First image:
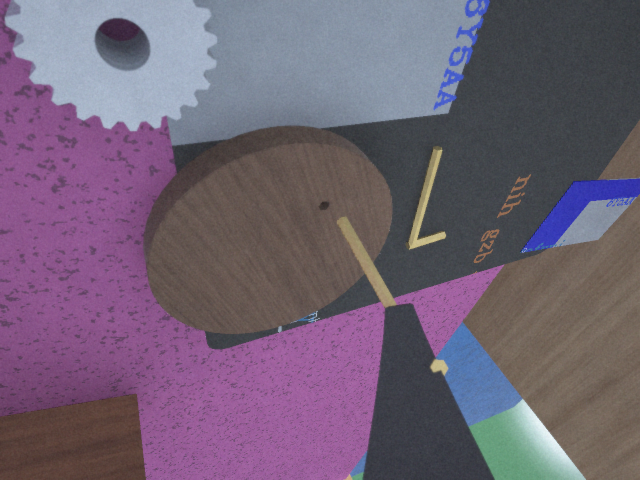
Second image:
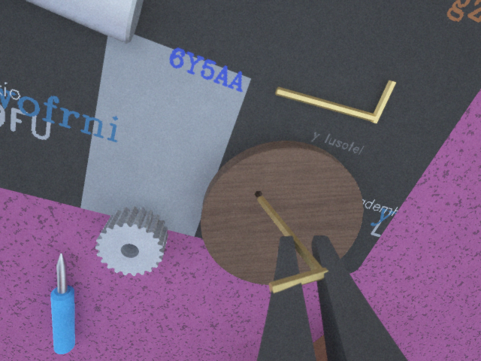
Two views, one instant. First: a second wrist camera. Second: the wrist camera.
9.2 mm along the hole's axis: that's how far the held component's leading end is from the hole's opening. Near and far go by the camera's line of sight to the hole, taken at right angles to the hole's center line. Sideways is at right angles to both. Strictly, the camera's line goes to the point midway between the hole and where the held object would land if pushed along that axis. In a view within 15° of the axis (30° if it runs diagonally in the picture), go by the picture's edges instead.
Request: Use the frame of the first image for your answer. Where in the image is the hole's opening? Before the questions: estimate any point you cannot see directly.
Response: x=324, y=205
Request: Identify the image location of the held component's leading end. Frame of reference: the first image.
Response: x=341, y=219
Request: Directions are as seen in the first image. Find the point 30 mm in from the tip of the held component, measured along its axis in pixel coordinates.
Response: x=385, y=298
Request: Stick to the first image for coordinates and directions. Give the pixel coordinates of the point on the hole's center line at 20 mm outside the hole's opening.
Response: x=349, y=244
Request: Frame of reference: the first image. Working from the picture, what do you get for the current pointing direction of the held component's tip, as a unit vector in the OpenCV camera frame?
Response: [-0.42, -0.81, 0.41]
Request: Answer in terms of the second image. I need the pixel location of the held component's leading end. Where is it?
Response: x=260, y=198
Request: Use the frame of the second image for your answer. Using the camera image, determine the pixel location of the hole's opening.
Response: x=258, y=194
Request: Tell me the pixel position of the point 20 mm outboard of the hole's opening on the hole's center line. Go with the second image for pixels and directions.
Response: x=263, y=214
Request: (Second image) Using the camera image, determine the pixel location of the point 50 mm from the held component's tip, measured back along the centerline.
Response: x=314, y=265
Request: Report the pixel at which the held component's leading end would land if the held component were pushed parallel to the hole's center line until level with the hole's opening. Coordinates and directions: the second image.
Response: x=258, y=190
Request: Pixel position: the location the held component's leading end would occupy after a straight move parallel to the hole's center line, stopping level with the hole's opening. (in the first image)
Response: x=330, y=202
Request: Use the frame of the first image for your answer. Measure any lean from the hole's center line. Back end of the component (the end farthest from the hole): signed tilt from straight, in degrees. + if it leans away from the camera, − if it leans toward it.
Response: 15°
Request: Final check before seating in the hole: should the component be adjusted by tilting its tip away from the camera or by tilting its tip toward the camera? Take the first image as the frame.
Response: It should be adjusted by tilting its tip 15° away from the camera.
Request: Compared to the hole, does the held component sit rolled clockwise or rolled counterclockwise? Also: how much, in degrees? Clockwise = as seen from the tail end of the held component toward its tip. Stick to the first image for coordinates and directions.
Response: Unclear from this view: somewhere between 9° clockwise and 20° counterclockwise. I'd look again from closer, or from another side.
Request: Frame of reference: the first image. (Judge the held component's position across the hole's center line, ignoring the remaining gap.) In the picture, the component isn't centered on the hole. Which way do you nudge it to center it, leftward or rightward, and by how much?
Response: Leftward, 2.3 mm
